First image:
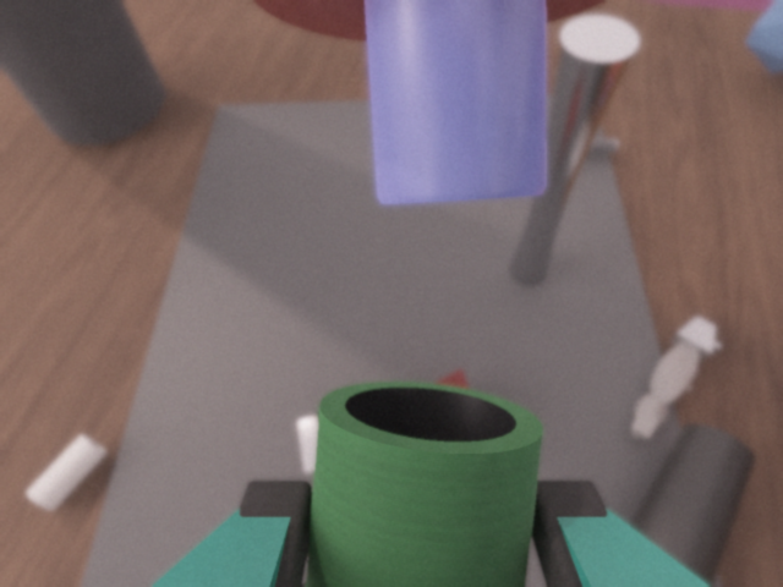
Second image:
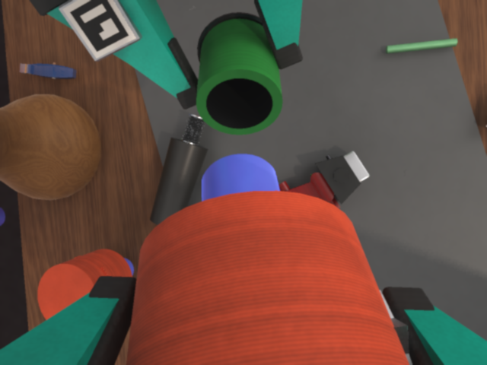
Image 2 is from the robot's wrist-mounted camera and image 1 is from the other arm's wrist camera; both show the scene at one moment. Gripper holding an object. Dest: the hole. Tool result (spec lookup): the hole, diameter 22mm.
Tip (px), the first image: [460, 199]
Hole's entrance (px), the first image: [429, 410]
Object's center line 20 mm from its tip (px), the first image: [454, 36]
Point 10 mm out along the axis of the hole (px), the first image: [436, 334]
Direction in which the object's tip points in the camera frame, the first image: [0.06, 0.98, 0.18]
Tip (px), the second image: [238, 180]
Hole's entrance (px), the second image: [239, 105]
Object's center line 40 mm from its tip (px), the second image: [257, 319]
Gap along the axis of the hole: 0.0275 m
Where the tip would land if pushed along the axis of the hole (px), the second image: [238, 113]
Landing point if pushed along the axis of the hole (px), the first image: [440, 404]
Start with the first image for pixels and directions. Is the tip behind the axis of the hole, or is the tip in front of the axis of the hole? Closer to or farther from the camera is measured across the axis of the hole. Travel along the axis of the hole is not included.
Behind
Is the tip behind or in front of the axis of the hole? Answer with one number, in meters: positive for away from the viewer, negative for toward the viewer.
0.0032
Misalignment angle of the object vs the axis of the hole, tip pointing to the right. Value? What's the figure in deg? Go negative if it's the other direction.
7.5
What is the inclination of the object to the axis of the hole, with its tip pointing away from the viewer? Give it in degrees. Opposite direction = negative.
6.5
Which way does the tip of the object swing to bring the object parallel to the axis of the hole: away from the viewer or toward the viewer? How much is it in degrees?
Toward, 6.5°
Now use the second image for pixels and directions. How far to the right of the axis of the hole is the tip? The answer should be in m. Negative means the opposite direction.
-0.0004
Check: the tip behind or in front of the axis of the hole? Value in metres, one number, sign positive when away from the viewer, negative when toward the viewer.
0.0034
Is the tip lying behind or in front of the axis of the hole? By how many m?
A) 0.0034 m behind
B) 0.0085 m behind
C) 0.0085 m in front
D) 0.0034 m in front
A
